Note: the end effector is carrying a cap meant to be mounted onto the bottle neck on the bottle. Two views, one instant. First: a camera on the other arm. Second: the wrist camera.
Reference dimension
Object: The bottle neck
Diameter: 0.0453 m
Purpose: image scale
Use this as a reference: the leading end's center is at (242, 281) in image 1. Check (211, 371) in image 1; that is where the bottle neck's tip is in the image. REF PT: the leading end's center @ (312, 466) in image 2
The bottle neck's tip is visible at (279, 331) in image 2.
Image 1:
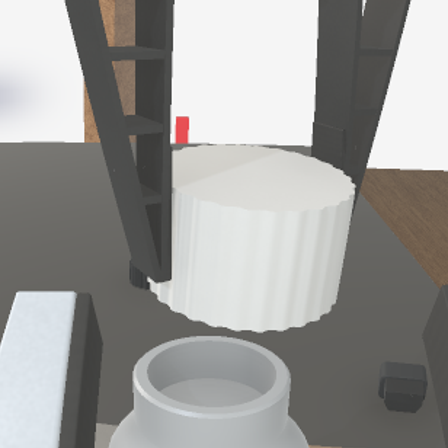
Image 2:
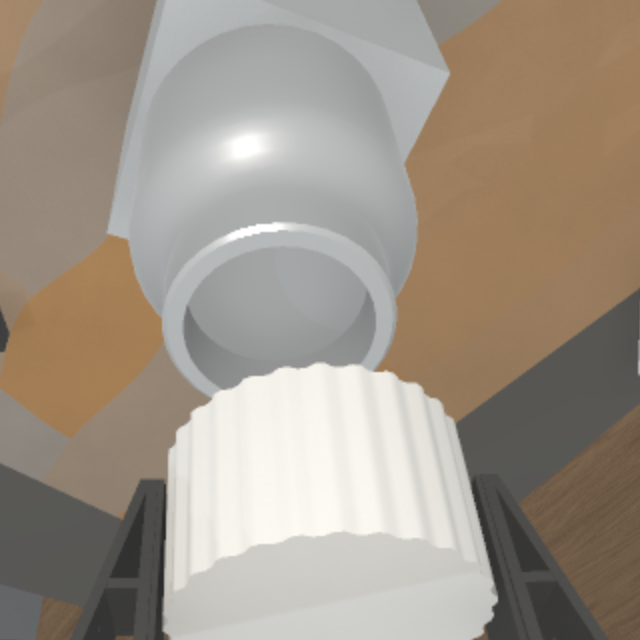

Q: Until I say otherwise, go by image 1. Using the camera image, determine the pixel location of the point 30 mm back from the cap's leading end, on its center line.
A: (254, 174)

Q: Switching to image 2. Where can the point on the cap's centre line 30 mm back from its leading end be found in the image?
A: (328, 621)

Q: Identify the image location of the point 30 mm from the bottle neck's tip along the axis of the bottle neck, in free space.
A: (287, 441)

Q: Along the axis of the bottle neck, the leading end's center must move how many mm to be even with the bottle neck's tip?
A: 29.7 mm

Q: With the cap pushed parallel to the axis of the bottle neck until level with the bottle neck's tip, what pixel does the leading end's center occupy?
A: (301, 357)

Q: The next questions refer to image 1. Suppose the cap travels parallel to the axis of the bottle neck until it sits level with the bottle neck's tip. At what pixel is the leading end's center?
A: (238, 377)

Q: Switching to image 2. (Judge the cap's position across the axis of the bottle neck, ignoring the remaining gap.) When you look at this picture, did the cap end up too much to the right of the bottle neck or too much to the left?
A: right

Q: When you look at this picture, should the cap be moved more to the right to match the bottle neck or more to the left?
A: left

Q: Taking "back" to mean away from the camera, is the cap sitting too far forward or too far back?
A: too far back

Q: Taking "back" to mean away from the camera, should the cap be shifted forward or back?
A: forward

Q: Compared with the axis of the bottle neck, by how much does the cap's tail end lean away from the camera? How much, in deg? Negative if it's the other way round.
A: 5
